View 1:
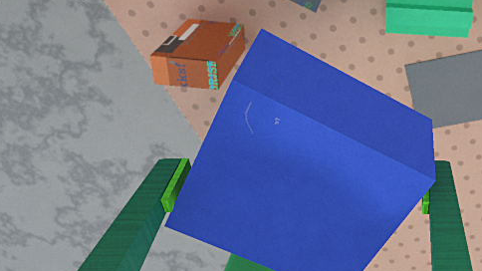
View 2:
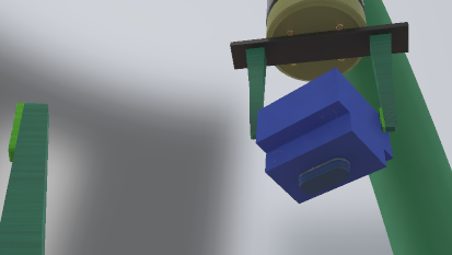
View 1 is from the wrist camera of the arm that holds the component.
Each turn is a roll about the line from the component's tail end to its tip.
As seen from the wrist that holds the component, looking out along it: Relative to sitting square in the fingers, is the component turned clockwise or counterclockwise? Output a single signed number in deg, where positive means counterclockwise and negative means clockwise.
-30.7

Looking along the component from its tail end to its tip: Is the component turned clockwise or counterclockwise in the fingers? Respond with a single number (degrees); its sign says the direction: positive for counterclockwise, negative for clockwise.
-30.7

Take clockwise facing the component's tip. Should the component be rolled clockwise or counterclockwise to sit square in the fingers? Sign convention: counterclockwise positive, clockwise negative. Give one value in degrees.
-30.7

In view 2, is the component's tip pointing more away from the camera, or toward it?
toward

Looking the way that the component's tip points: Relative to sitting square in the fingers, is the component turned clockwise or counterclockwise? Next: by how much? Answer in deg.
30.7° clockwise
